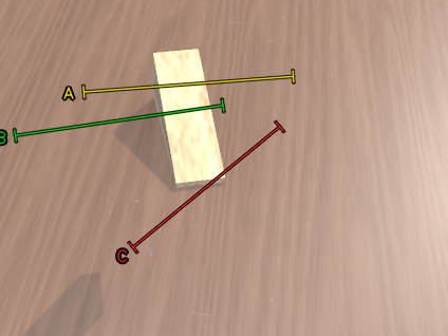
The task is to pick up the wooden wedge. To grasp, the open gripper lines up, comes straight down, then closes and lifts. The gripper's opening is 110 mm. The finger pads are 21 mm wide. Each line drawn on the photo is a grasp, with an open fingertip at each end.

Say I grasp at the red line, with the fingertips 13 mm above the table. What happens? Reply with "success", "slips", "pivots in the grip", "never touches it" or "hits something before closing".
never touches it
